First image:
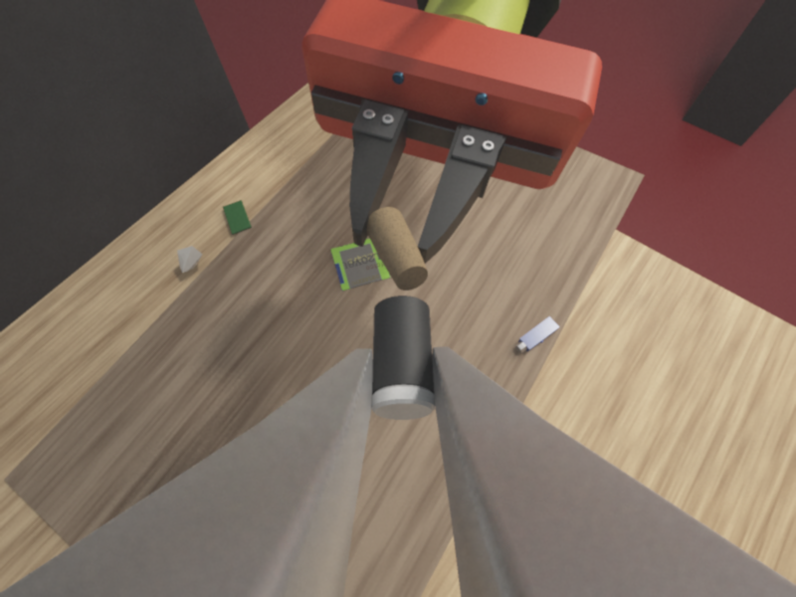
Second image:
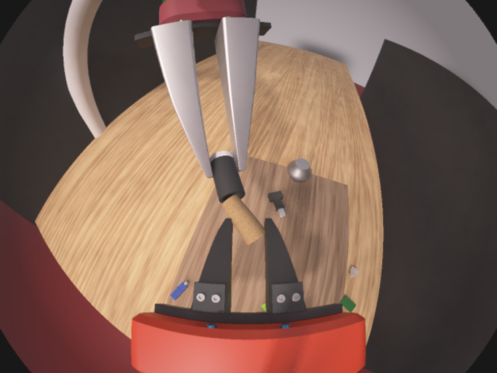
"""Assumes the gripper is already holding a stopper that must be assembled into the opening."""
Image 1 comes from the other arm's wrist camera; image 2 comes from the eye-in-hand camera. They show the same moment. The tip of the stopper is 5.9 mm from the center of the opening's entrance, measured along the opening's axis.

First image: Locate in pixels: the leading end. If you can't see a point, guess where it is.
(412, 278)
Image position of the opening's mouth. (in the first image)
(401, 309)
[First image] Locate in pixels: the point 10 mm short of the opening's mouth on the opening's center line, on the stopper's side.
(401, 286)
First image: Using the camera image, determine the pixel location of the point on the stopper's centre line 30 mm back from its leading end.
(384, 225)
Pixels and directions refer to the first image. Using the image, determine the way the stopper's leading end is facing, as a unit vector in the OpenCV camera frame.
[0.34, 0.73, -0.59]
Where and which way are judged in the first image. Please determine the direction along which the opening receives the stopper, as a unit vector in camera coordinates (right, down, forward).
[0.01, 0.86, -0.52]
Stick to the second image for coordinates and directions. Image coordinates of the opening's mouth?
(232, 197)
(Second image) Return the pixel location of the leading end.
(229, 200)
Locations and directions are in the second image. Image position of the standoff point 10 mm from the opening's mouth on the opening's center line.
(236, 210)
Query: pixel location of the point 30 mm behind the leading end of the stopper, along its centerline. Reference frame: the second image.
(256, 237)
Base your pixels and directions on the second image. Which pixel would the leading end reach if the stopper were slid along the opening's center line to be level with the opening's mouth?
(227, 192)
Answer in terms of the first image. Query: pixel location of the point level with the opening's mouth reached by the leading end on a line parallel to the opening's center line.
(412, 293)
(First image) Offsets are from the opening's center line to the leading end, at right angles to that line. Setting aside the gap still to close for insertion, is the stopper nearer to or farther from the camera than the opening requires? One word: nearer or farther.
nearer
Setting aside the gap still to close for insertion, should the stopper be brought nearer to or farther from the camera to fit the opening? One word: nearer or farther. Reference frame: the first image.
farther
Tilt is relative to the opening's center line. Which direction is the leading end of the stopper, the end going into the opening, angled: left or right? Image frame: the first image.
right
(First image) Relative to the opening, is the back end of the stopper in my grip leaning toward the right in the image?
No
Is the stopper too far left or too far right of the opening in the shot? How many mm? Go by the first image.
Right, 4 mm
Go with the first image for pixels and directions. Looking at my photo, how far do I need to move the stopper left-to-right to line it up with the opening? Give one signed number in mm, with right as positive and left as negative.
-4 mm
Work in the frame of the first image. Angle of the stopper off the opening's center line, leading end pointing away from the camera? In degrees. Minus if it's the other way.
-7
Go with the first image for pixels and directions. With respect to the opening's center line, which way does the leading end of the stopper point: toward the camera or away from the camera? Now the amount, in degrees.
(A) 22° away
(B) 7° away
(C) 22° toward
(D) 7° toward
D
